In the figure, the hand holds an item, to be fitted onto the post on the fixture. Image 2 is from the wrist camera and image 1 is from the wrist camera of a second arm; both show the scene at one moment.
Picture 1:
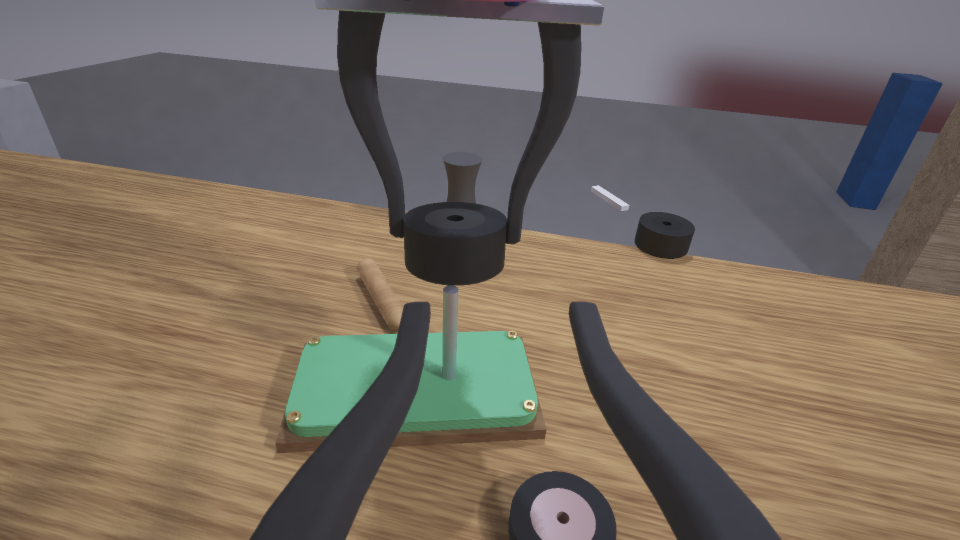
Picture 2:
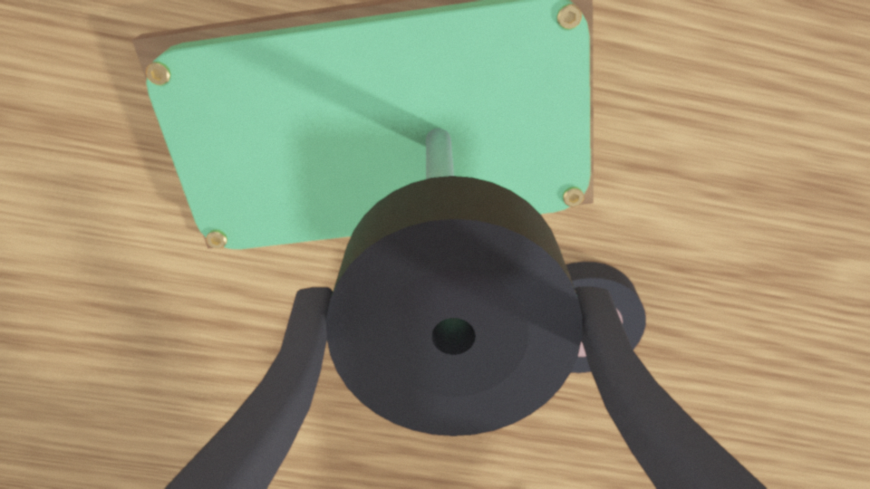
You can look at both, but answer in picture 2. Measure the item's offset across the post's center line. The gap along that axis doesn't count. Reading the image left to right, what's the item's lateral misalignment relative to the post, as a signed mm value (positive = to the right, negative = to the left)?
+2 mm
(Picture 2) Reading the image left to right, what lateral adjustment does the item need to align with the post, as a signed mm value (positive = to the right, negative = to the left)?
-2 mm
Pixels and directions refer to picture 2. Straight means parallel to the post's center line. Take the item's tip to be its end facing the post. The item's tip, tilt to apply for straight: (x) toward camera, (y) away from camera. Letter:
x
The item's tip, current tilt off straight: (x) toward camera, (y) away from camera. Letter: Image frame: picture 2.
y
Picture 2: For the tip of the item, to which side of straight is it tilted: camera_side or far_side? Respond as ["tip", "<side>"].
["tip", "far_side"]
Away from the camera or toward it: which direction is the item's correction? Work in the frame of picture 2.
Toward the camera.
